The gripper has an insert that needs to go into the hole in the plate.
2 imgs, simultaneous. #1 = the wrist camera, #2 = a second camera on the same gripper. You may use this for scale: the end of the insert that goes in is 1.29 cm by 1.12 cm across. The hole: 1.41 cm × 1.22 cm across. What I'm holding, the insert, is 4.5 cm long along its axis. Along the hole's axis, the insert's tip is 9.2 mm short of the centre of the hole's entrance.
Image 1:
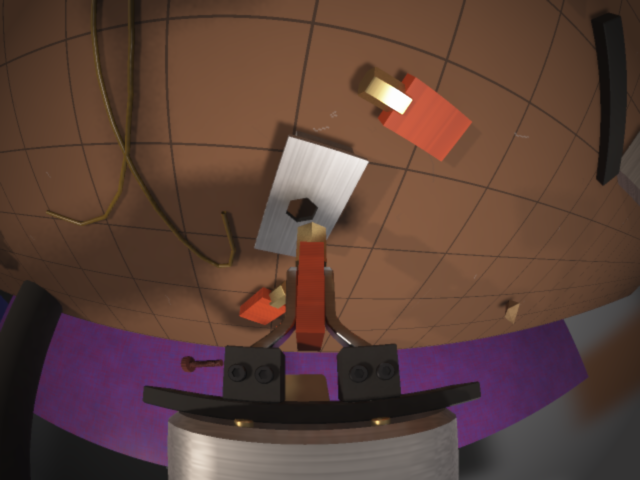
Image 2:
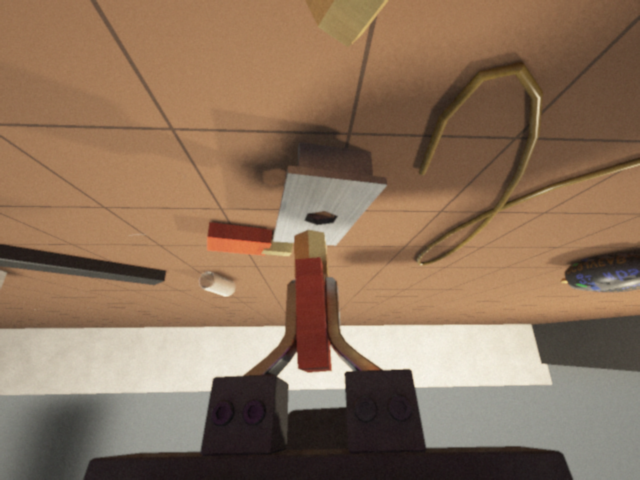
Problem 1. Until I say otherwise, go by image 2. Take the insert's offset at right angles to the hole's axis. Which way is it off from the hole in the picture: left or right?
Left
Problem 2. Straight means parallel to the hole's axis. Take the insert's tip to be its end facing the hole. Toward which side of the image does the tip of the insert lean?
Left
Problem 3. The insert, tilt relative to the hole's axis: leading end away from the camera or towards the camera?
Away
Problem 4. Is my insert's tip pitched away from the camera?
Yes.
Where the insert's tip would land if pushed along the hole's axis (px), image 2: (310, 214)
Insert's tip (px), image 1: (311, 231)
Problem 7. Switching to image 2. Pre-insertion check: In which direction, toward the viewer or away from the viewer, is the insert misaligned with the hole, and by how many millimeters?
Toward the viewer, 3.4 mm
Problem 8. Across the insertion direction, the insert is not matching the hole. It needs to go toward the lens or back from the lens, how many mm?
Back from the lens, 3.4 mm.
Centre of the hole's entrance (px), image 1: (301, 210)
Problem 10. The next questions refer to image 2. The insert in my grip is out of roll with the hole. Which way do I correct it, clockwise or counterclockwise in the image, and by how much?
Clockwise, by 18°.
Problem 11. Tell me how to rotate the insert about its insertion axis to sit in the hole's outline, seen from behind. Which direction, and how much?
Clockwise, 18 degrees
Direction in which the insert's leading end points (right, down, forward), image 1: [0.01, -0.77, 0.63]
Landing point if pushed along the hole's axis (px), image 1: (310, 217)
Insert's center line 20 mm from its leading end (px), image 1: (310, 275)
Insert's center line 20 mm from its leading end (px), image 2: (312, 289)
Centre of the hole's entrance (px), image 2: (320, 218)
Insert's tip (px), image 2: (310, 237)
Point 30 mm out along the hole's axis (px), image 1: (303, 266)
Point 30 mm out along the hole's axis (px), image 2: (321, 295)
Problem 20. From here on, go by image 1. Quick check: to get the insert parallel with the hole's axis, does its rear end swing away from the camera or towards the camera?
Towards
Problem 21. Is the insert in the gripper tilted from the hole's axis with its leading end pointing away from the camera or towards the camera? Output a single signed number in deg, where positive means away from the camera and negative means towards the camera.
-7
